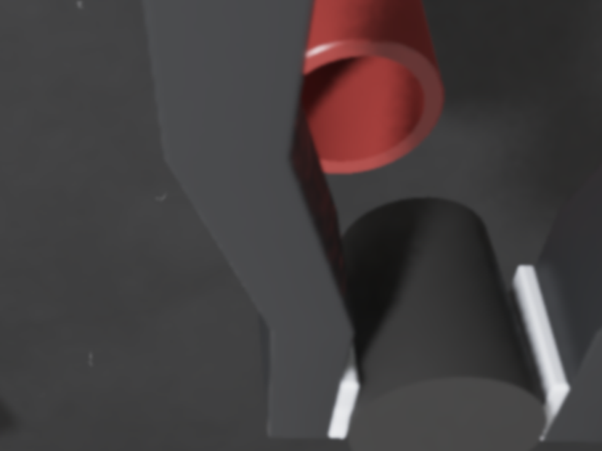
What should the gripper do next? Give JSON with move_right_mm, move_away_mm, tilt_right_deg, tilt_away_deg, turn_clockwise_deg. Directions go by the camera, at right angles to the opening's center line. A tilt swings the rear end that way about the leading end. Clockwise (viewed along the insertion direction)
{"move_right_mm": -6.0, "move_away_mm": 0.8, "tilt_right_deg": 1, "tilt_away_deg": 0, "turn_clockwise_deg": 0}
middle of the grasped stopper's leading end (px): (412, 246)
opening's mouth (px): (351, 111)
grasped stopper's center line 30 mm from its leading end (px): (439, 396)
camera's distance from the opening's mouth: 22.7 cm
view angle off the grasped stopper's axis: 50 degrees
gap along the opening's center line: 36.4 mm
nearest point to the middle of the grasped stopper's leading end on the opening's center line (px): (376, 256)
